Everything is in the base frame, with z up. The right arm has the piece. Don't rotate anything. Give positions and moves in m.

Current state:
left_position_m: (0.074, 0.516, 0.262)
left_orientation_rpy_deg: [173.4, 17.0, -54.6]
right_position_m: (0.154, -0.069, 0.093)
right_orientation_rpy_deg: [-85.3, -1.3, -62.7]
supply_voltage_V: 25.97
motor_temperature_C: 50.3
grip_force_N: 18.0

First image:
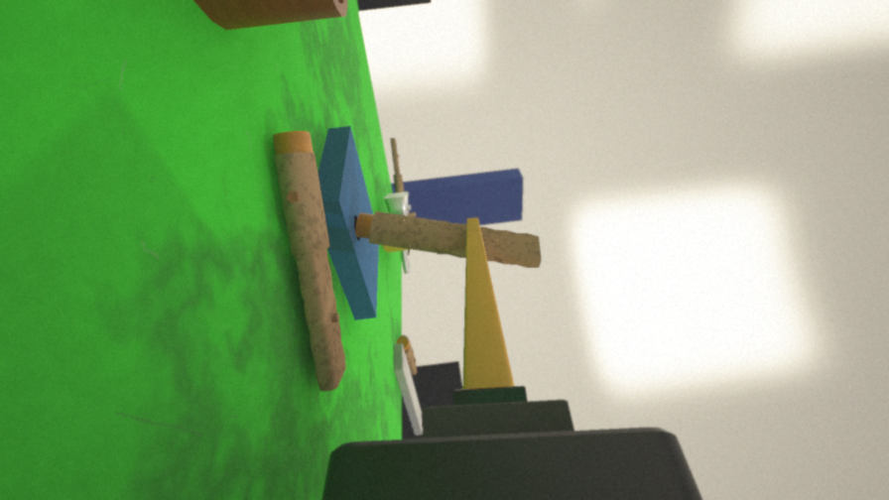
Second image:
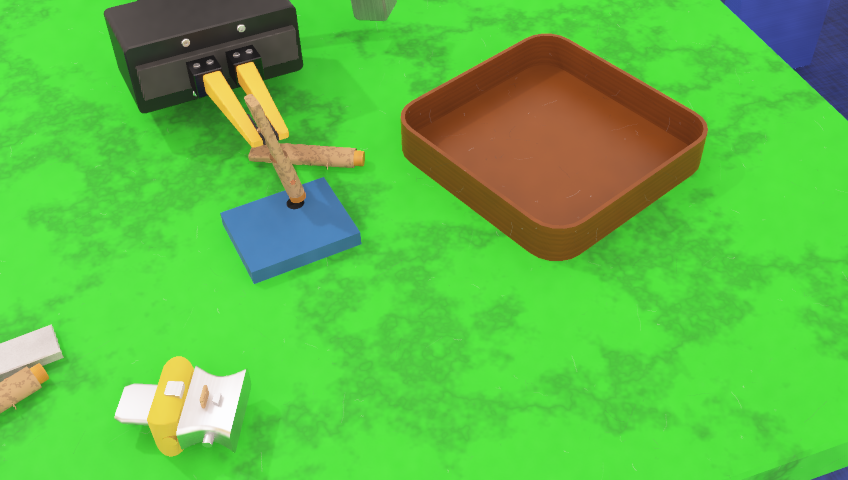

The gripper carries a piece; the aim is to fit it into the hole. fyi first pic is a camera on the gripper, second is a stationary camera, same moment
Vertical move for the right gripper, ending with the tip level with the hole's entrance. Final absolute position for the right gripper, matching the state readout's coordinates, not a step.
(0.154, -0.069, 0.092)
